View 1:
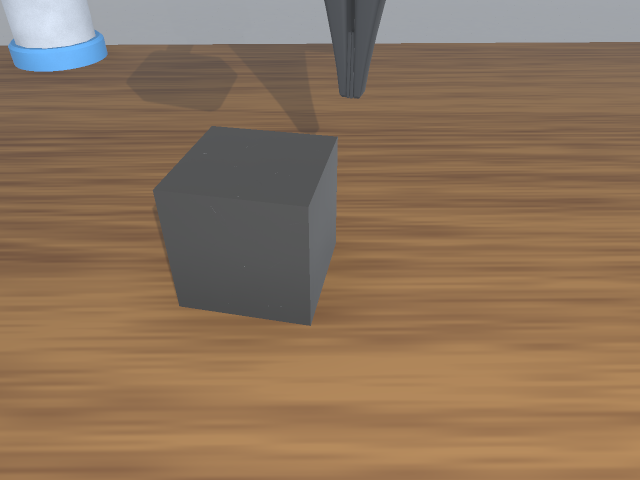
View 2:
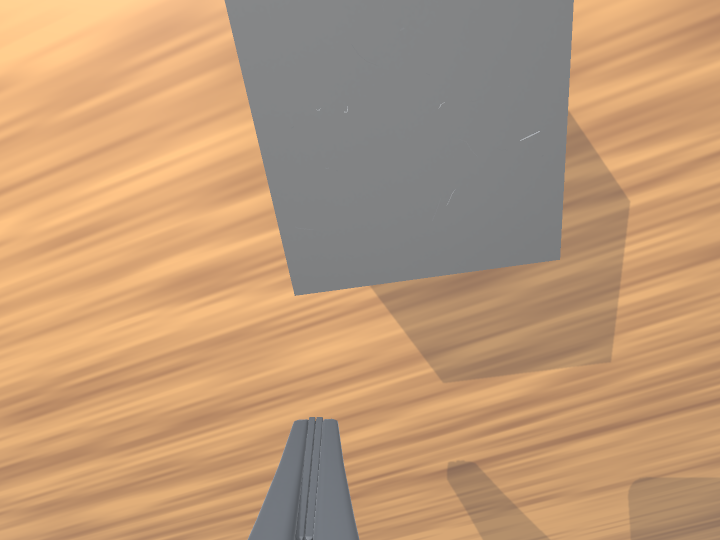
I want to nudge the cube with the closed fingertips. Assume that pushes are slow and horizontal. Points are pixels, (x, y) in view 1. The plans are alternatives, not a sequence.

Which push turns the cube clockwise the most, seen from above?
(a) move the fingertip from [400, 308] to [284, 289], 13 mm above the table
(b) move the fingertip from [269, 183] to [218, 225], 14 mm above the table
(a)
